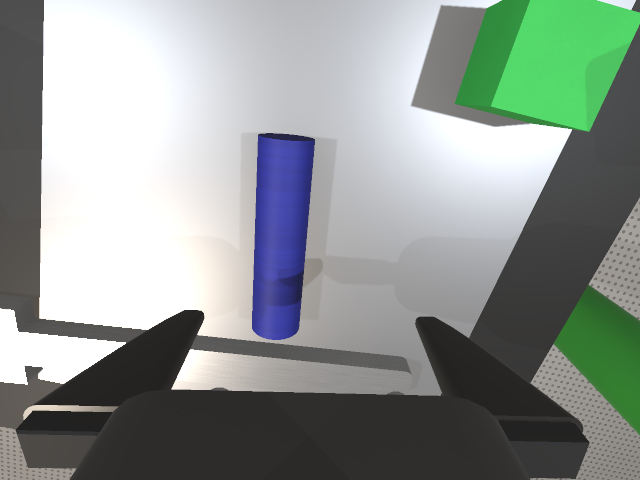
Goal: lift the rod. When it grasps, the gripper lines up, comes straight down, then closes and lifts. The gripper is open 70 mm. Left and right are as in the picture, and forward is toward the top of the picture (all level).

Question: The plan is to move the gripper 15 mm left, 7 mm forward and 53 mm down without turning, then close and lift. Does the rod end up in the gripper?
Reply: Yes.

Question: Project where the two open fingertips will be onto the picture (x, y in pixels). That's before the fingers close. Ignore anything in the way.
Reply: [201, 238] and [355, 243]

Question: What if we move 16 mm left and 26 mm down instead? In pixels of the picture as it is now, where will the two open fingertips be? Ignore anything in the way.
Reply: [181, 280] and [359, 285]

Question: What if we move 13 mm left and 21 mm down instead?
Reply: [185, 286] and [368, 291]

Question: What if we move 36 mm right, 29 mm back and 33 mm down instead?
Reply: [315, 331] and [473, 336]

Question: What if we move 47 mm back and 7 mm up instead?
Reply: [213, 440] and [408, 444]

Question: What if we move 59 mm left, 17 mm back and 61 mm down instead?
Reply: [121, 279] and [263, 283]

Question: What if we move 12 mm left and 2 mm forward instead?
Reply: [167, 310] and [380, 316]

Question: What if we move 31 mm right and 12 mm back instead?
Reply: [299, 345] and [502, 351]
